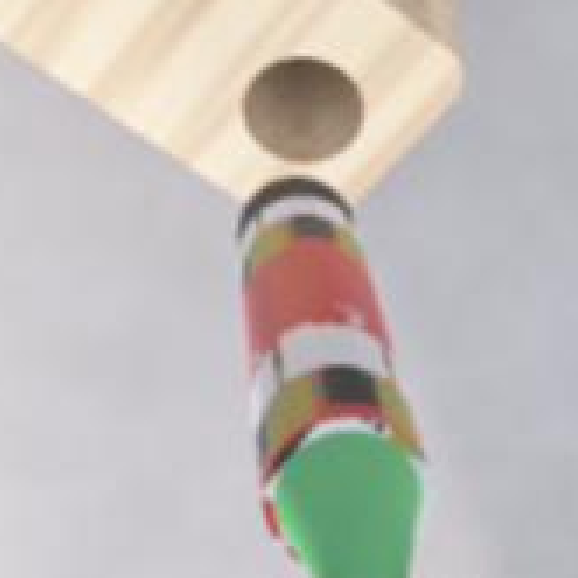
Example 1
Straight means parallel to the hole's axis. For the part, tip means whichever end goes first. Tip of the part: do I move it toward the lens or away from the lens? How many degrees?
Toward the lens, 17°

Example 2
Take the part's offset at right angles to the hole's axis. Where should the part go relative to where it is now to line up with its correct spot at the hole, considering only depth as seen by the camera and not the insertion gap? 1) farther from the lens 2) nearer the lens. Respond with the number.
2

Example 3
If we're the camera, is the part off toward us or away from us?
away from us

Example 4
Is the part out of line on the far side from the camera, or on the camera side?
On the far side from the camera, 3 mm.

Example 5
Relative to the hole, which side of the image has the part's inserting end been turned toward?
Left

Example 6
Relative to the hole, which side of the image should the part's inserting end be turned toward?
Right

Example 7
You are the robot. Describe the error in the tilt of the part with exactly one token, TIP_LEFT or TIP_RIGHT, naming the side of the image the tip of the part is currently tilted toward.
TIP_LEFT
